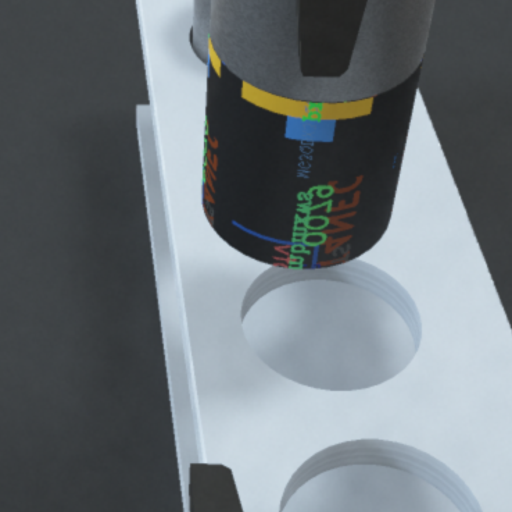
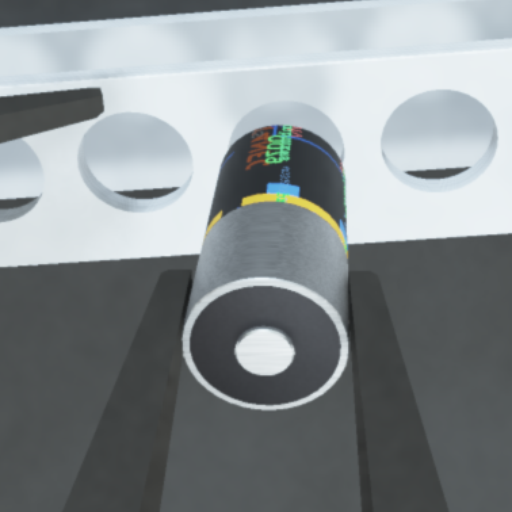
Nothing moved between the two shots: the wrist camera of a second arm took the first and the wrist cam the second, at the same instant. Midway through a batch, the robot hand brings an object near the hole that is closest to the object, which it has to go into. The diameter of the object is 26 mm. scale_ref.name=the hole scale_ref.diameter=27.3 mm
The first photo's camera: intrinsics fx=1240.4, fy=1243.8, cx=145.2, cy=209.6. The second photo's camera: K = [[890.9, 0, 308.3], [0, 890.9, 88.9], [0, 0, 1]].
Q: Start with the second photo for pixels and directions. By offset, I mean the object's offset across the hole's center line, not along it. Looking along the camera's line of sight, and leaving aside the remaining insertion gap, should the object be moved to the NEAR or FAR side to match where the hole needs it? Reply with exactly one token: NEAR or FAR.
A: FAR
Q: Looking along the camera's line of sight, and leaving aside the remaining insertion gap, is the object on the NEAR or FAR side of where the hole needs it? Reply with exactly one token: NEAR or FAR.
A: NEAR
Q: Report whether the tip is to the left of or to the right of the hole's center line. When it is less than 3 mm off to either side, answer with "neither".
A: neither
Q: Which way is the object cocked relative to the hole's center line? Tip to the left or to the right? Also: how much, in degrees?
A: right, 1.2°
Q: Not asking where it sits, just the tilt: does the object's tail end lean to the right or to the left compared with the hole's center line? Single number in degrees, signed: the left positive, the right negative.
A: 1.2
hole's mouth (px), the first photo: (330, 318)
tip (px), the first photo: (295, 200)
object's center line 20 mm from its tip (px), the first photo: (310, 87)
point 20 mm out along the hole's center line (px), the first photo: (345, 224)
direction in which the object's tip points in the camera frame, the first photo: [0.00, 0.70, 0.71]
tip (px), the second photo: (282, 180)
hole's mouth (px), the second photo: (286, 153)
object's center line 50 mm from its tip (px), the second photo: (265, 348)
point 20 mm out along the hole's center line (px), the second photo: (283, 198)
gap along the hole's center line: 25 mm
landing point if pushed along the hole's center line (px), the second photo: (285, 124)
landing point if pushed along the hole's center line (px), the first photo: (281, 319)
